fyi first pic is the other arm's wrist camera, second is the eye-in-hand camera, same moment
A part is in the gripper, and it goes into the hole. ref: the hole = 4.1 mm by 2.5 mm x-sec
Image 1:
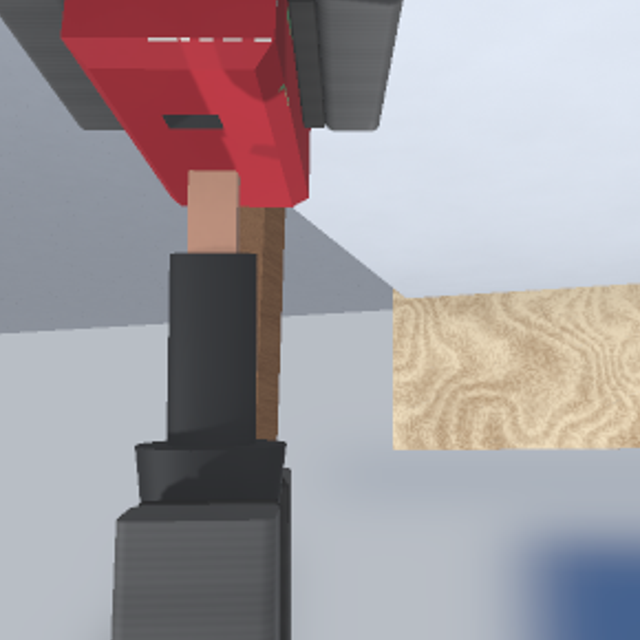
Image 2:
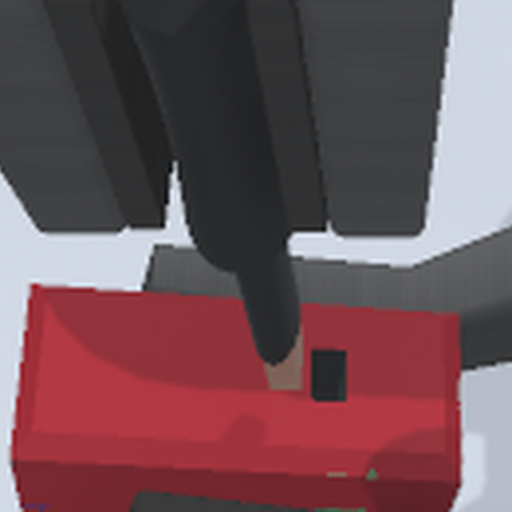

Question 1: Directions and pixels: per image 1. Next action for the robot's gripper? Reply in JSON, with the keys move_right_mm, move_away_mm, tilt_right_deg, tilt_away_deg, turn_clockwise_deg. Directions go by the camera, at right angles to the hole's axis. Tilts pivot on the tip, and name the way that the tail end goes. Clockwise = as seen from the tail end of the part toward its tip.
{"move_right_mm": -1.8, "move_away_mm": -2.6, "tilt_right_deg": -3, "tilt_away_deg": -10, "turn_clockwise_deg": -2}
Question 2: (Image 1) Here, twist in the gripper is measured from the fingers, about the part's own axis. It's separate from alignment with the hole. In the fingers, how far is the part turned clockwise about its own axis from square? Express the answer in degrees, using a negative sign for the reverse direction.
0
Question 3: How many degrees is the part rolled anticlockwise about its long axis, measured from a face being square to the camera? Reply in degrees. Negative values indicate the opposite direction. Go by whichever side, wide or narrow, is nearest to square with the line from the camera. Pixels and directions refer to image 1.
8
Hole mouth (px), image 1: [193, 122]
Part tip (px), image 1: [214, 172]
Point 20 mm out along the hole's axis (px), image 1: [175, 399]
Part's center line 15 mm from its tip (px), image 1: [212, 373]
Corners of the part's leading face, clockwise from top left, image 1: [188, 170], [237, 170], [240, 175], [192, 175]
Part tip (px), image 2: [287, 367]
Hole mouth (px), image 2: [329, 375]
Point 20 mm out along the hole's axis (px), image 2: [361, 204]
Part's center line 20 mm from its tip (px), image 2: [245, 187]
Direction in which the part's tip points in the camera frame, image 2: [0.00, 0.42, 0.91]
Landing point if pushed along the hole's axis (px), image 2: [284, 387]
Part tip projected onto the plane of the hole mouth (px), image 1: [216, 138]
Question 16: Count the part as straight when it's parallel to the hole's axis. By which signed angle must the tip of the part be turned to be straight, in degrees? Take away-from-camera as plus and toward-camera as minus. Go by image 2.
-2°
